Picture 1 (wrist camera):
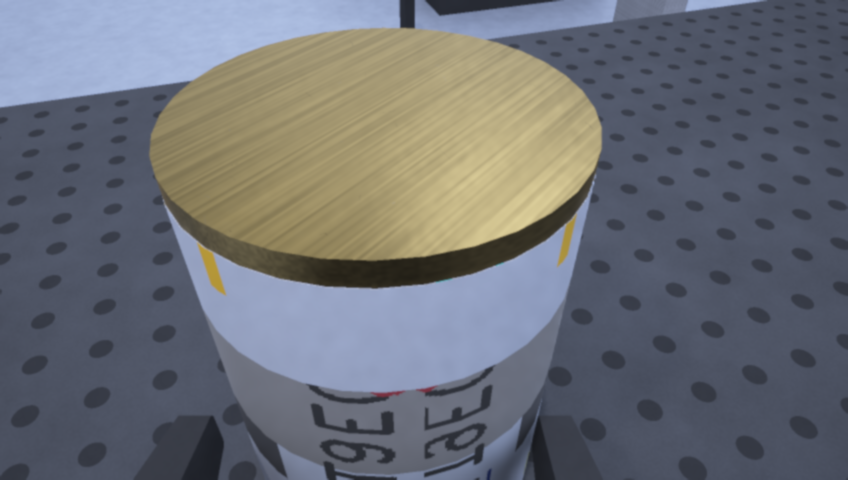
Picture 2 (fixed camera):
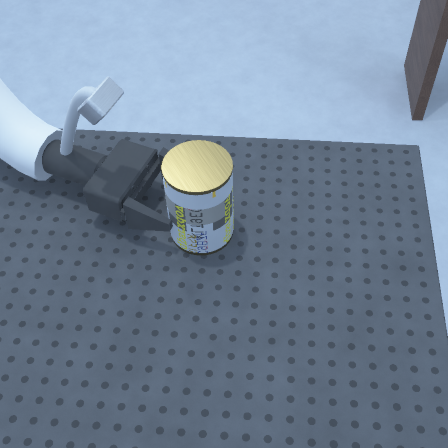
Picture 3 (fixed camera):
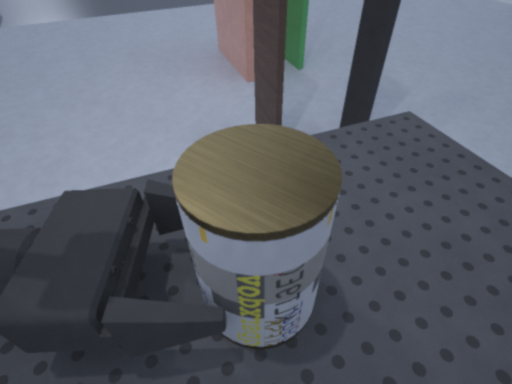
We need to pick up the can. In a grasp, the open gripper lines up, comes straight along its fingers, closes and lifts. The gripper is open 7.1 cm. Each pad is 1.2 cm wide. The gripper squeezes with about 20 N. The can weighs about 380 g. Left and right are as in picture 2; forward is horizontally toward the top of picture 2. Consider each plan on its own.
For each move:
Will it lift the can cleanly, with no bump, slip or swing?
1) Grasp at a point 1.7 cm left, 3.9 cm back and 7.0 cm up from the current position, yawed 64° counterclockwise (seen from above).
No.
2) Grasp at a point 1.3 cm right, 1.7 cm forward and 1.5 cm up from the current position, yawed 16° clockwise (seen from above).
No.
